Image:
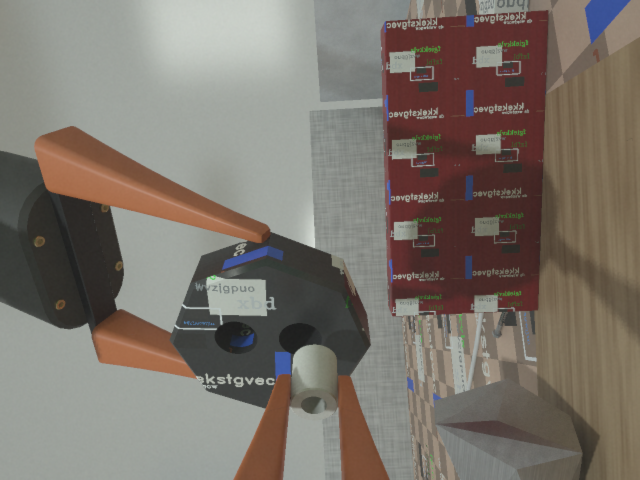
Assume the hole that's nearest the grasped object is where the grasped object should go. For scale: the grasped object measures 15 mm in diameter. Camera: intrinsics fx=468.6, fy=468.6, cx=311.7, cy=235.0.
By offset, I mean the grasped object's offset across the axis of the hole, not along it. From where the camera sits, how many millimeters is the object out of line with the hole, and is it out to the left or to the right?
5.4 mm, to the right

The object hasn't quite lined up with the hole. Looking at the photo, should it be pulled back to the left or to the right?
It should be pulled back to the left.

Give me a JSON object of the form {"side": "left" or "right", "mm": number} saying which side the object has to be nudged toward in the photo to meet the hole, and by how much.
{"side": "left", "mm": 5.4}
